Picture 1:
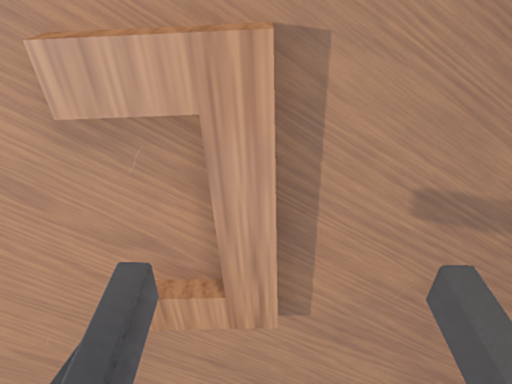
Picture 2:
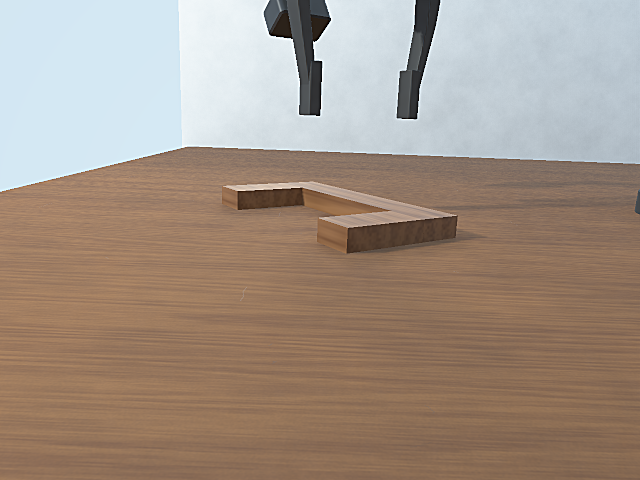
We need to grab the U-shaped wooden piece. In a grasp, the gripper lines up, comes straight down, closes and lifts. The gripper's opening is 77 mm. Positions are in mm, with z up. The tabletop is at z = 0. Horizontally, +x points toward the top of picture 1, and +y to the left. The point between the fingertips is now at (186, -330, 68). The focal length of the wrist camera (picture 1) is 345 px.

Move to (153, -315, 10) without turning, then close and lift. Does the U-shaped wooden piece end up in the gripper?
Yes.
